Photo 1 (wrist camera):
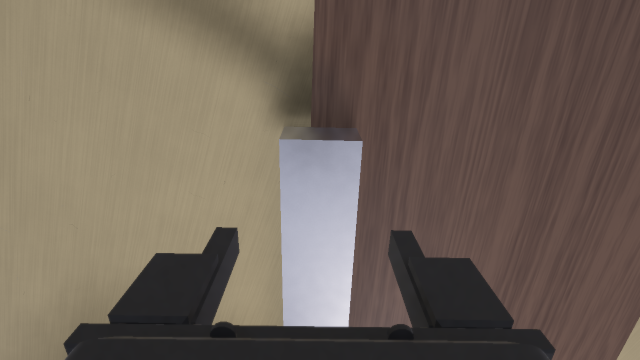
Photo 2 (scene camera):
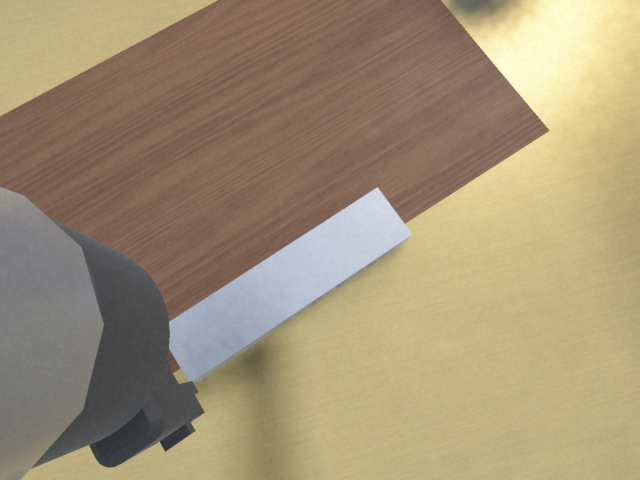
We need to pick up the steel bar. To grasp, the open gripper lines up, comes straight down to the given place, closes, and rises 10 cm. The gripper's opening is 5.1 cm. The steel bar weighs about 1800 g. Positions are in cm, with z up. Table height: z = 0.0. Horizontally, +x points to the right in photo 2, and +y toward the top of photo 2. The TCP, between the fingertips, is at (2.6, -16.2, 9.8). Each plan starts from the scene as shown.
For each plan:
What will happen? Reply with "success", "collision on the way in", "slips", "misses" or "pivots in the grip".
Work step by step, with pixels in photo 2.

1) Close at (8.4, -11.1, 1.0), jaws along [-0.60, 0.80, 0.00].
Open fingertips: (263, 250) and (303, 303)
Their height above the table: 1.0 cm
Way in: a finger hits the steel bar at (307, 300).
Answer: collision on the way in

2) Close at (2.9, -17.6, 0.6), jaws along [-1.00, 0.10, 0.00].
Open fingertips: (171, 362) and (241, 369)
Their height above the table: 0.6 cm
Way in: clear.
The fingers overlap it by 2.3 cm from their tips.
They meet a corner or a slope.
That's too steep for friction to hold.
Answer: slips
